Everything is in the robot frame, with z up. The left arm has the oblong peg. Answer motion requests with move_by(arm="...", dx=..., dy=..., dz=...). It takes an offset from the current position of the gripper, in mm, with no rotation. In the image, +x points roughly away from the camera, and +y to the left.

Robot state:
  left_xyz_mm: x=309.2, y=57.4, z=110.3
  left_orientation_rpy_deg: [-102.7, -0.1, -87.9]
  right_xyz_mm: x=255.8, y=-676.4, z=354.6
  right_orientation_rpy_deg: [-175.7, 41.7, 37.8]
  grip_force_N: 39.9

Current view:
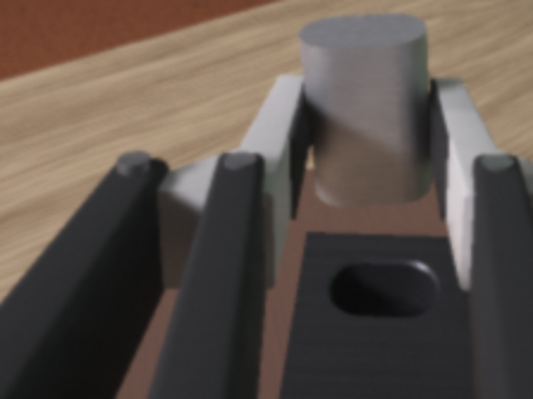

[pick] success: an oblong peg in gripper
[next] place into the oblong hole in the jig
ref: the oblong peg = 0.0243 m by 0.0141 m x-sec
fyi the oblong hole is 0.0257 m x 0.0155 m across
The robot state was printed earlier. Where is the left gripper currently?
x=309.2, y=57.4, z=110.3
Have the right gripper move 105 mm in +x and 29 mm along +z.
move_by(arm="right", dx=105.0, dy=0.0, dz=29.0)
